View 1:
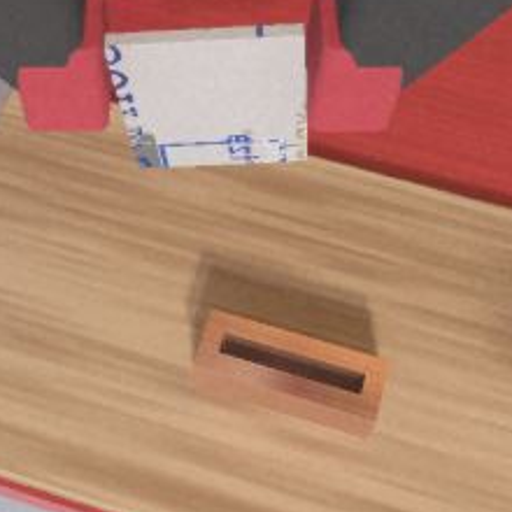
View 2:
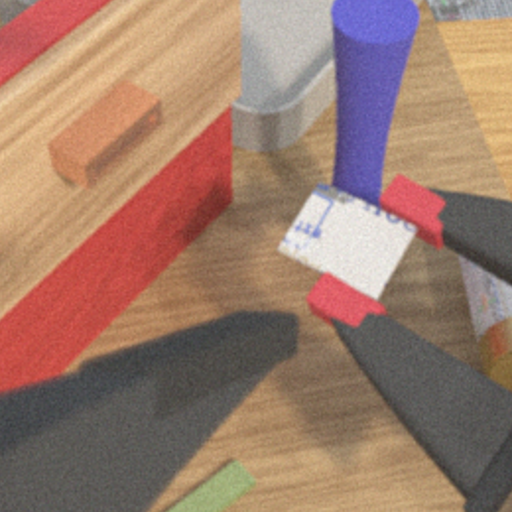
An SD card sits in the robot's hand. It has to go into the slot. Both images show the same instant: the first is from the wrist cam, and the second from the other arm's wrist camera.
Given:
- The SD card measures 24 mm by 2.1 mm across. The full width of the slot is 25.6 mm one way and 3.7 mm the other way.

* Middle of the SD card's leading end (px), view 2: (299, 216)
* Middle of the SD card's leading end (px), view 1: (222, 158)

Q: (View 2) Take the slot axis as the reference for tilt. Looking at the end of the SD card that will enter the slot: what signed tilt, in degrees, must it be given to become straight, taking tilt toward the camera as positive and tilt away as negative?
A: -2°

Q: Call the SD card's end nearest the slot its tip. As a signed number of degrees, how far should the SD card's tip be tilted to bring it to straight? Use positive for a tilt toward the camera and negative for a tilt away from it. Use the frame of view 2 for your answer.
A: -2°
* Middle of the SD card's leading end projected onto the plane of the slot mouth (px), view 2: (162, 137)

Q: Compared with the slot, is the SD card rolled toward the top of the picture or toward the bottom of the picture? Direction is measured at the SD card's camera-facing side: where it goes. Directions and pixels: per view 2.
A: Down

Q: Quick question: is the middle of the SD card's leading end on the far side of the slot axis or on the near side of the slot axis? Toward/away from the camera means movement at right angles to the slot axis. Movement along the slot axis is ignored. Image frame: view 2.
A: Far side

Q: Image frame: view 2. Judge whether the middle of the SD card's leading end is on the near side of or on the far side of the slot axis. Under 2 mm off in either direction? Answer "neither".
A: Far side

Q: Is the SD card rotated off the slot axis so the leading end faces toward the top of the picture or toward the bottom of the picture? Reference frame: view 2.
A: Down

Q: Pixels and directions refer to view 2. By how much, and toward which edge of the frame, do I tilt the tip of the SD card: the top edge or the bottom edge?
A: 4° toward the top edge
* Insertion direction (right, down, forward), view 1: [0.01, 0.50, 0.87]
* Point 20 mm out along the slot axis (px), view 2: (179, 175)
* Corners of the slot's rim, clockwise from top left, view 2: (94, 166), (154, 113), (154, 122), (95, 175)
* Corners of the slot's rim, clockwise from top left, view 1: (224, 332), (365, 374), (360, 394), (218, 352)
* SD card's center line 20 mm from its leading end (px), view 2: (359, 245)
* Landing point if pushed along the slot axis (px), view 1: (223, 282)
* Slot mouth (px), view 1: (291, 363)

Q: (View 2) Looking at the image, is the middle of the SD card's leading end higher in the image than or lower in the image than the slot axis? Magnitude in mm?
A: 7.3 mm higher
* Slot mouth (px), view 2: (125, 144)
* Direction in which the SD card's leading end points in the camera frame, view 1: [0.08, 0.52, 0.85]

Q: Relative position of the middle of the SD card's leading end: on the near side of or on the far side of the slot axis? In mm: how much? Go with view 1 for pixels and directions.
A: 13.6 mm to the far side

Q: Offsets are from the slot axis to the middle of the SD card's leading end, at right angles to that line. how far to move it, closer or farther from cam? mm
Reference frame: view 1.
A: closer, 13.6 mm
